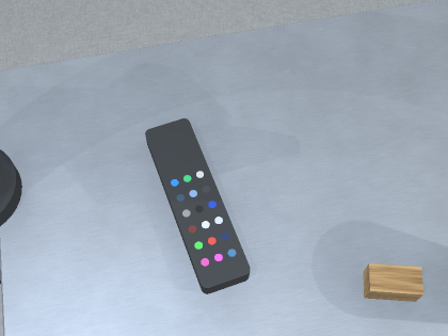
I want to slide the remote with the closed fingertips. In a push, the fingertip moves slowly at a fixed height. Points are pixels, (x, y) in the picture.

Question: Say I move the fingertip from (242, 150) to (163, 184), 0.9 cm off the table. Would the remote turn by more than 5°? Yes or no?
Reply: Yes
